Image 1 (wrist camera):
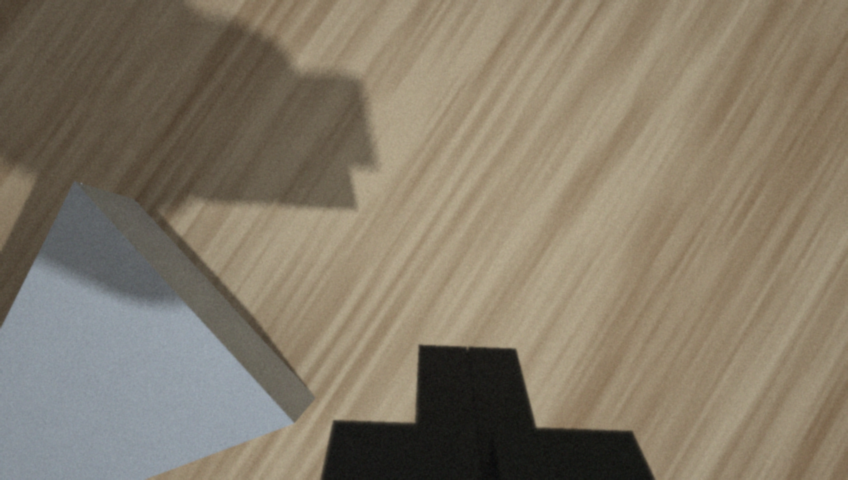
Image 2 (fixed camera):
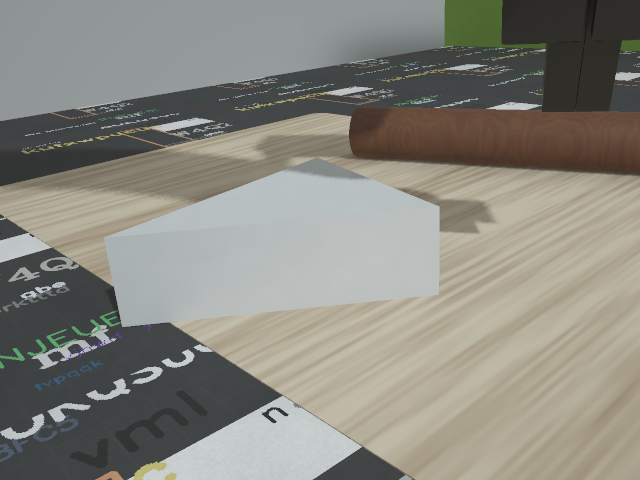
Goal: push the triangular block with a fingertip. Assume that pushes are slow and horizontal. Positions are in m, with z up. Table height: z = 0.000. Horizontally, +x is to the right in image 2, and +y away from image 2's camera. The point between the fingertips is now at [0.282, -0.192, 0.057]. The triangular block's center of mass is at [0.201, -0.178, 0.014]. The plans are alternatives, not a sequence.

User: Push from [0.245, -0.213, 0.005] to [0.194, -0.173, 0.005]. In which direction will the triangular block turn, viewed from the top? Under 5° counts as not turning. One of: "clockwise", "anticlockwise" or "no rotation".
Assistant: anticlockwise

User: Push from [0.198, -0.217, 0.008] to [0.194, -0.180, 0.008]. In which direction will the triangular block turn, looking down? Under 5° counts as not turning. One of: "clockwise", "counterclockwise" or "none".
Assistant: clockwise

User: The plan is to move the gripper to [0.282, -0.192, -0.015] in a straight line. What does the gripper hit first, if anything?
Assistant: The table

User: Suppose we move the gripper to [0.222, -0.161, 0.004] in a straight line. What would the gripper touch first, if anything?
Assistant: The triangular block

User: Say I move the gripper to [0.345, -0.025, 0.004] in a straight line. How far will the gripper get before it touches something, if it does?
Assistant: About 0.121 m
